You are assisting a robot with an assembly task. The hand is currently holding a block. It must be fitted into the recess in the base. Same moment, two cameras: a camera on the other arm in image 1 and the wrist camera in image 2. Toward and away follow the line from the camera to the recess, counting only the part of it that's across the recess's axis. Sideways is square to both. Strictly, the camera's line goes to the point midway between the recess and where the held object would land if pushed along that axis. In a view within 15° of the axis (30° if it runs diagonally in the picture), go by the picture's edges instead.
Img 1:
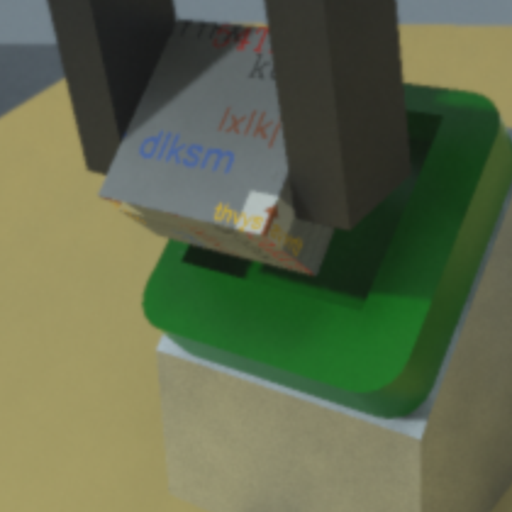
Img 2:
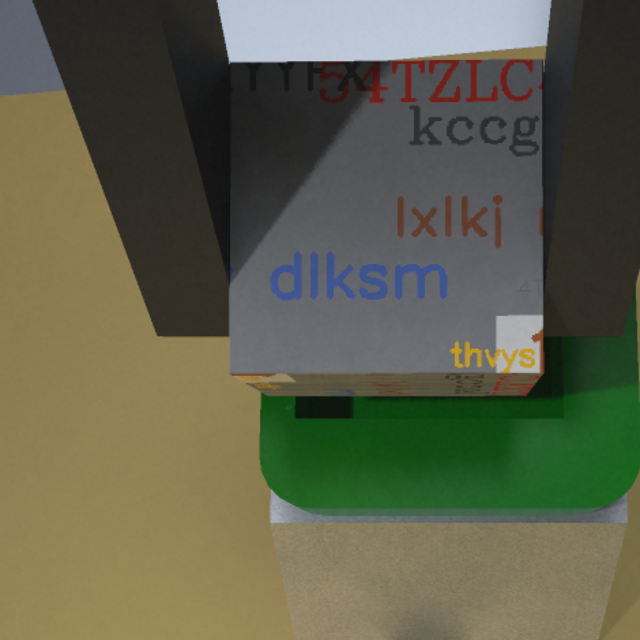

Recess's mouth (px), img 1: [310, 190]
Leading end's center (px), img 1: [269, 164]
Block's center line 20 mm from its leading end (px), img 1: [220, 120]
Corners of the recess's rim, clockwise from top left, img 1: [267, 89], [444, 115], [361, 311], [180, 261]
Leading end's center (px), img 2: [397, 268]
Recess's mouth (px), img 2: [429, 289]
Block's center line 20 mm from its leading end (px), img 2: [386, 220]
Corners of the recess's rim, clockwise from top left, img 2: [300, 165], [558, 165], [564, 418], [294, 418]
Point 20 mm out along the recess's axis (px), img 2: [428, 235]
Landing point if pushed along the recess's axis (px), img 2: [400, 292]
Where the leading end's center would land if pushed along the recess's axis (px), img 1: [289, 188]
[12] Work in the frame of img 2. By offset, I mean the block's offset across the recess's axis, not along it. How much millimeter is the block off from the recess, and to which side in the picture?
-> 5 mm to the left
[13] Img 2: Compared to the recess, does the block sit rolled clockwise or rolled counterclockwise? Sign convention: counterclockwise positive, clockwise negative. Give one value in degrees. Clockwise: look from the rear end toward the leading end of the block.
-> 0
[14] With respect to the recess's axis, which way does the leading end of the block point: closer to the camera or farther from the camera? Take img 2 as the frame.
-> Farther
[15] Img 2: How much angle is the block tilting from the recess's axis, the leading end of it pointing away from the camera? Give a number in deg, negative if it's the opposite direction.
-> 6
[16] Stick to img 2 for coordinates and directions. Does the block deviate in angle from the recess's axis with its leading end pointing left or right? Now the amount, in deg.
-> Right, 1 deg
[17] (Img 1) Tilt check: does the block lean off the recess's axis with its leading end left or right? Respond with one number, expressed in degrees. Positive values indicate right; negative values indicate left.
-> 6
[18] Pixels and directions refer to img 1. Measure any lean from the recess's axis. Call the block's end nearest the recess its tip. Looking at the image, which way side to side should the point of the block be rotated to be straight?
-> Left
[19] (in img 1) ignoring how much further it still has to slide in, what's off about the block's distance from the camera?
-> it's too far
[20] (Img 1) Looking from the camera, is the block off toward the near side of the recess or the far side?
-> Far side
